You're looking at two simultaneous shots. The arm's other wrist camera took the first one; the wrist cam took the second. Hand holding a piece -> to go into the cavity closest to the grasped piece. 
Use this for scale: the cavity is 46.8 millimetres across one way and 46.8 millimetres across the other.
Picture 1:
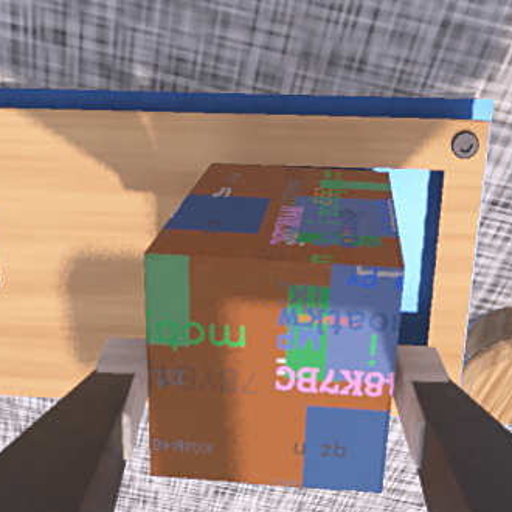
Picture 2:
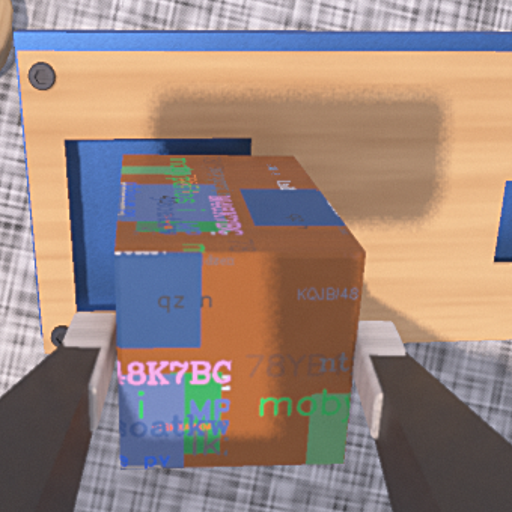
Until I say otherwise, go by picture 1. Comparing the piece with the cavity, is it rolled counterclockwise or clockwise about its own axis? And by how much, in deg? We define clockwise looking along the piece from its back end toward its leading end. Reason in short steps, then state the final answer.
Across its leading end, its midline runs from [215, 247] to [377, 256]
Matched to the cavity, that would run from [215, 248] to [377, 254]
So it's rolled about 1° clockwise
Answer: Clockwise, 1°
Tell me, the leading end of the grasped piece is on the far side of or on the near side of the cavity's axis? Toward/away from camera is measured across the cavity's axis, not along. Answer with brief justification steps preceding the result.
Picture 1: leading end at [295, 251], cavity at [343, 260]
Picture 2: leading end at [207, 236], cavity at [161, 229]
Let g be the gap along the axis, d the offset away from picture 1's camera, and s the offset to the right in picture 1
s ≈ -12.2 mm
In picture 1 it looks -1.7 mm out along the axis: 0.3 g + 0.95 d + 0.09 s = -1.7
In picture 2 it looks 2.8 mm out along the axis: 0.29 g - 0.95 d - 0.13 s = 2.8
Solving: g = 1.0 mm, d = -1.0 mm
Answer: Near side
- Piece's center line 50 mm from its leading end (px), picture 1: [280, 323]
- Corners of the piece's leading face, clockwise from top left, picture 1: [215, 165], [384, 174], [370, 332], [214, 322]
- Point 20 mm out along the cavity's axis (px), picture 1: [342, 285]
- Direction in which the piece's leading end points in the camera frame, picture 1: [0.09, -0.42, 0.90]
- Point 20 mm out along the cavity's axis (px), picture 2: [162, 253]
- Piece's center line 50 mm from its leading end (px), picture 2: [224, 309]
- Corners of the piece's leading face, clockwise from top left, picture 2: [126, 157], [289, 158], [280, 309], [129, 310]
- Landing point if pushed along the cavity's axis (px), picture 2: [207, 235]
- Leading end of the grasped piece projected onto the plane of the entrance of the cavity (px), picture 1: [296, 250]
